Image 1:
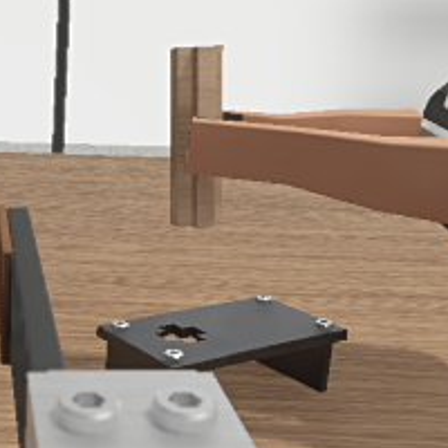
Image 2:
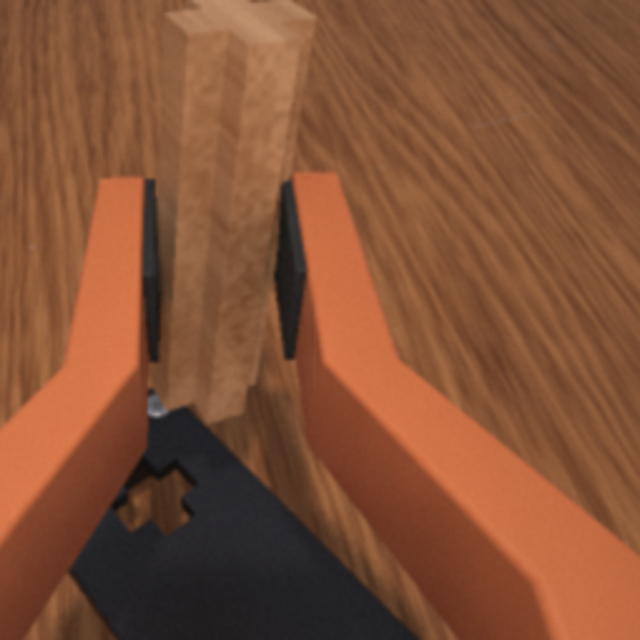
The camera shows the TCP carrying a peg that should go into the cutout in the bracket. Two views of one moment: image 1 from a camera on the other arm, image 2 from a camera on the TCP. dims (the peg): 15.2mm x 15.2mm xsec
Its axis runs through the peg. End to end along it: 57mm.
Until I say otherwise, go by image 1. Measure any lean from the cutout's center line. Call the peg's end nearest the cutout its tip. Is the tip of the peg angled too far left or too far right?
Too far right

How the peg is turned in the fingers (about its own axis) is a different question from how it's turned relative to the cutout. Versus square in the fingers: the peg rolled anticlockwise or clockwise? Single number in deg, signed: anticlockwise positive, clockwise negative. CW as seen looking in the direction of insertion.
24

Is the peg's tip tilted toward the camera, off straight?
Yes.

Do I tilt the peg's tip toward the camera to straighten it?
No.

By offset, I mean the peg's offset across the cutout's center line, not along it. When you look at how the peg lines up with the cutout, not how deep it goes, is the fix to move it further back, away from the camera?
No

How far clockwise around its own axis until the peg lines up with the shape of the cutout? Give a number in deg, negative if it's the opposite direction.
-15
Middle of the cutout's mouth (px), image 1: (180, 333)
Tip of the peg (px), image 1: (195, 223)
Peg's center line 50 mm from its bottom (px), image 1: (196, 68)
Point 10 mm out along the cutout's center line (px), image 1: (183, 305)
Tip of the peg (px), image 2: (203, 383)
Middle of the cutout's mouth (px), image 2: (154, 494)
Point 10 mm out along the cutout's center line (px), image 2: (153, 464)
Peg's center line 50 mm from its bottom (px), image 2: (234, 77)
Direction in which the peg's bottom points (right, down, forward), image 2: [-0.04, 0.76, 0.65]
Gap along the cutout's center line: 36 mm
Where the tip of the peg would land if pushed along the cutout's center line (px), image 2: (197, 503)
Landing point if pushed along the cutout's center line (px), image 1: (186, 325)
